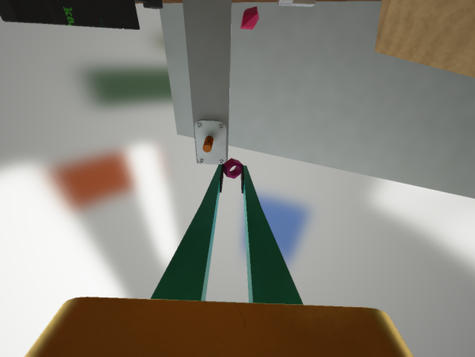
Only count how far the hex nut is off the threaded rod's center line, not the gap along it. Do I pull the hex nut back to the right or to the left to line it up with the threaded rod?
left
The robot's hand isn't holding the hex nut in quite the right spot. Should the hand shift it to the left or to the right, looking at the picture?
It should shift it to the left.
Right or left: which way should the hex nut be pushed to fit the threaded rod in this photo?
It should be pushed to the left.
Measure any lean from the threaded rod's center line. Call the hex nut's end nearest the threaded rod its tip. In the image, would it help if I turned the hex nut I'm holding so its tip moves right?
Yes
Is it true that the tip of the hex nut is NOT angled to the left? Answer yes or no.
no
